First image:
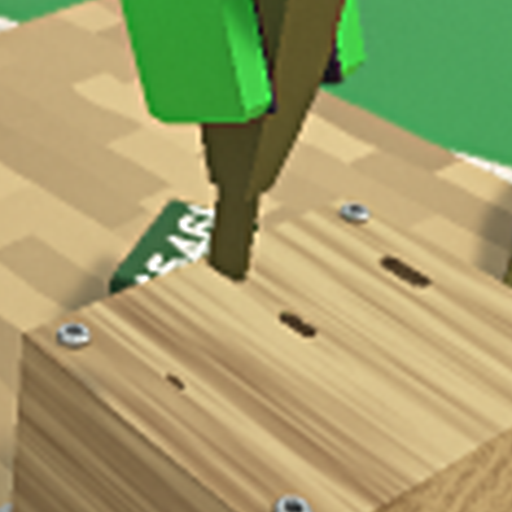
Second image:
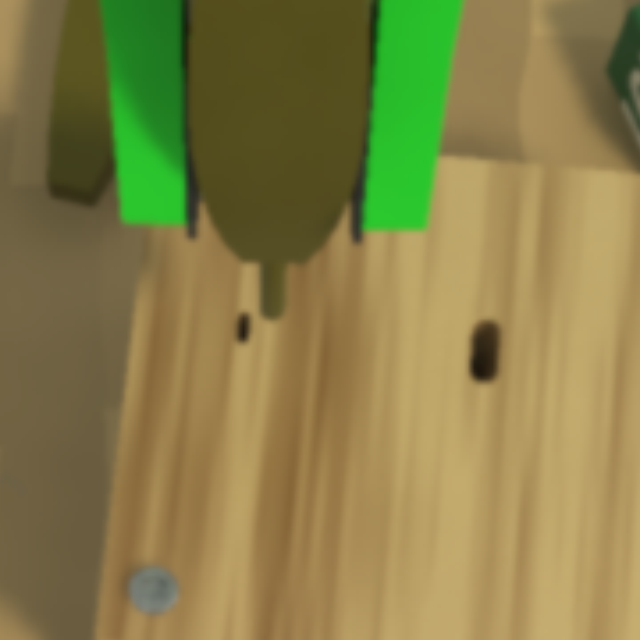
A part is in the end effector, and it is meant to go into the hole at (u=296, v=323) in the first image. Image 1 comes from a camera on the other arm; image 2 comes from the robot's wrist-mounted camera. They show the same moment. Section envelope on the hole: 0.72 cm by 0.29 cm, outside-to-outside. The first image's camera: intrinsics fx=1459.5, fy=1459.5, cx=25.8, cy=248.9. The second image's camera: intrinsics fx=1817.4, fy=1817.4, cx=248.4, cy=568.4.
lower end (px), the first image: (226, 270)
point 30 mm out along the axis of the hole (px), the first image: (329, 157)
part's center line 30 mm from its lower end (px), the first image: (257, 77)
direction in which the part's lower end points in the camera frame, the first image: [-0.06, 0.83, 0.56]
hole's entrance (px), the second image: (484, 350)
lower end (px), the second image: (272, 288)
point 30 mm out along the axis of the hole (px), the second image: (526, 236)
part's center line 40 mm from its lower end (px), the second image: (278, 85)
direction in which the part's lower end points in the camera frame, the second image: [0.00, 0.22, 0.98]
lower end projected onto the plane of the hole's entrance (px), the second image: (270, 361)
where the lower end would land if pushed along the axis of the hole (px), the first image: (207, 386)
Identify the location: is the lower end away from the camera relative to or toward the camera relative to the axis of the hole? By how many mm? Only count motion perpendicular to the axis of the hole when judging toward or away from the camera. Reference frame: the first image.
toward, 19.6 mm
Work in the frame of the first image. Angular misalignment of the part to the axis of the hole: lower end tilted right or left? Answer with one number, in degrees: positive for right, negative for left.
0
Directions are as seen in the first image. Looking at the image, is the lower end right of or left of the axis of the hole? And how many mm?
left, 11.4 mm
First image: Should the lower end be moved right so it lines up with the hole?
yes
